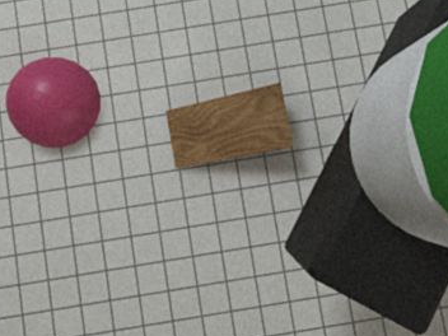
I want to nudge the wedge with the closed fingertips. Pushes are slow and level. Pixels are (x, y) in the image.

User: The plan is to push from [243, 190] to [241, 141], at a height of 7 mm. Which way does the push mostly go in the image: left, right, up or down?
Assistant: up

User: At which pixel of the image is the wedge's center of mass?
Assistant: [241, 125]

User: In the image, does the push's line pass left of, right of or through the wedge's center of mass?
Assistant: Through it

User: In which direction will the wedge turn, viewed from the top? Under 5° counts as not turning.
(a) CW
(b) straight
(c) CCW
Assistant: b
